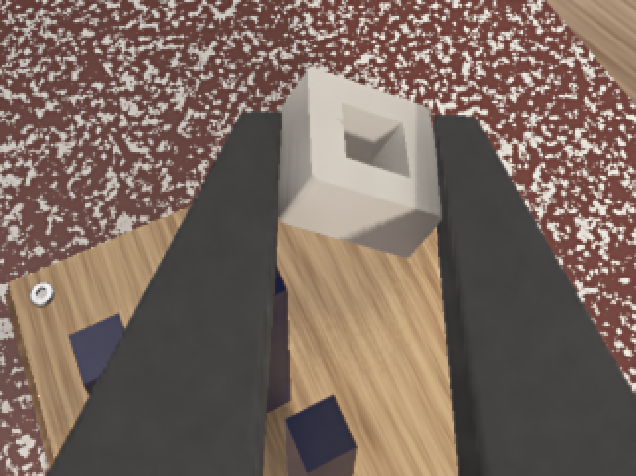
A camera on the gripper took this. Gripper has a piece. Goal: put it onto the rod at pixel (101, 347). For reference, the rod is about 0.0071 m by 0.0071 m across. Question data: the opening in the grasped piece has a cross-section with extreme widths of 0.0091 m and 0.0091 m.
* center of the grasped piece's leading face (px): (341, 182)
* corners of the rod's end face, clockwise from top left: (68, 335), (118, 312), (134, 360), (82, 384)
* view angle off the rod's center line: 21°
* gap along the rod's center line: 21.3 mm
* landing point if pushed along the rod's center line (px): (337, 248)
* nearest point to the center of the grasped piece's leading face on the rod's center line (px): (73, 289)
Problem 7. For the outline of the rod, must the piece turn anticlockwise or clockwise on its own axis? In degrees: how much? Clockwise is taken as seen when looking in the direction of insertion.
anticlockwise, 26°
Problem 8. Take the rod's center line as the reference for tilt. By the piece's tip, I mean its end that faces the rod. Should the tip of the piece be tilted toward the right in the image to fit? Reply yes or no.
yes
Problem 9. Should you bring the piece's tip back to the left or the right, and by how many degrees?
The right, 29°
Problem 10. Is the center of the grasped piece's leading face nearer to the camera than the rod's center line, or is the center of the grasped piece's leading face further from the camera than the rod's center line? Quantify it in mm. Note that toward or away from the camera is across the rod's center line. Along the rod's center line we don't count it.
further, 6.0 mm
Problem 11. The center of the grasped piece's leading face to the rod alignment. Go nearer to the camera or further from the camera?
nearer
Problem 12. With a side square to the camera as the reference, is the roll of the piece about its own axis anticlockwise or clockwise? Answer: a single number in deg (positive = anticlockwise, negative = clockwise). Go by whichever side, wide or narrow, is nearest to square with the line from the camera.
32
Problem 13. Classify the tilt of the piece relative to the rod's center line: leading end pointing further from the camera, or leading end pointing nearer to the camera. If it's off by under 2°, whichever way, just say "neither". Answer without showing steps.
nearer
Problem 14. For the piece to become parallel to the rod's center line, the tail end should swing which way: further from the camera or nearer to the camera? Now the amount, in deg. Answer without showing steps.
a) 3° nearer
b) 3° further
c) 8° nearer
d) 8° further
c
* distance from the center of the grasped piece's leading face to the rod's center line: 34.9 mm
